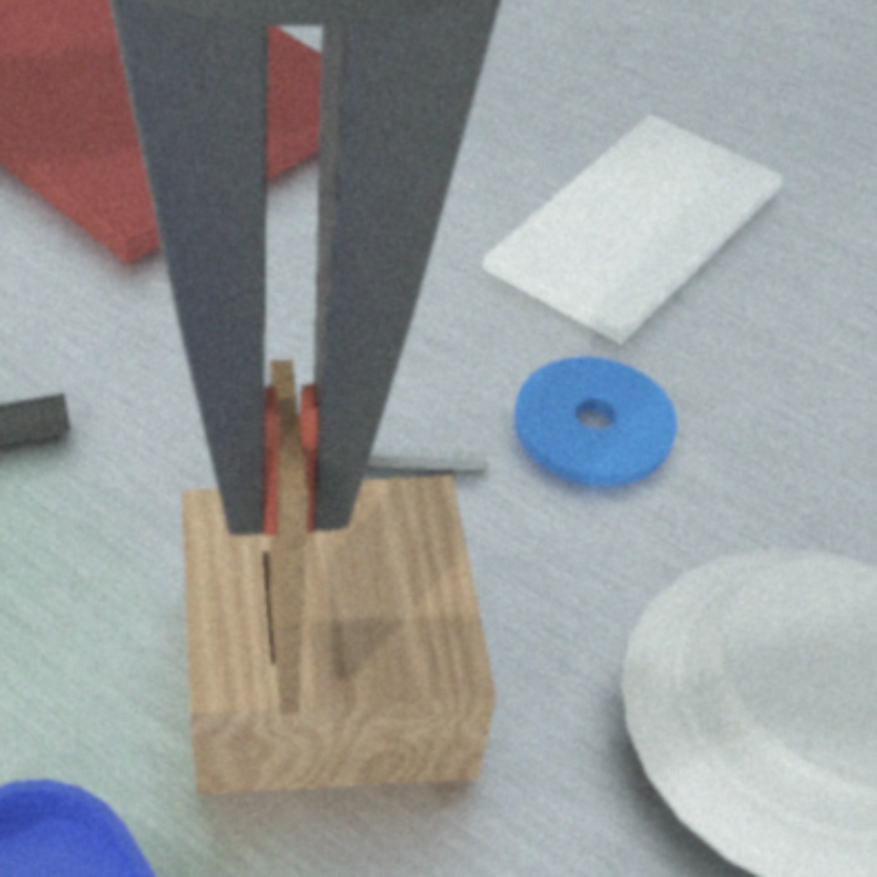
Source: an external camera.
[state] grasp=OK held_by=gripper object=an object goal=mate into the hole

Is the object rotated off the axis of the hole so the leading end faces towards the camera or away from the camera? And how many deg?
away, 2.9°

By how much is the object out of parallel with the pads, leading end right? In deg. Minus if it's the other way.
0.0

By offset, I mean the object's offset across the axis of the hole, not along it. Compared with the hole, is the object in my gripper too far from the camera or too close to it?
It's too close to the camera.
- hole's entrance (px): [278, 605]
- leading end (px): [284, 652]
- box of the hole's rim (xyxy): [261, 549, 297, 665]
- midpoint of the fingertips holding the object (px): [287, 522]
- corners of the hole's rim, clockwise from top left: [261, 550], [286, 549], [297, 663], [270, 665]
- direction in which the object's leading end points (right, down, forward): [0.03, 0.64, 0.77]
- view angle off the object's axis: 29.6°

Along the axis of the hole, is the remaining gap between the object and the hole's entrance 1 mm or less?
no
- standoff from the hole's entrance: 10.1 mm
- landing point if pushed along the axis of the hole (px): [283, 680]
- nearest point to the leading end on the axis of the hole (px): [279, 575]
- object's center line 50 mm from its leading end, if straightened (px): [286, 482]
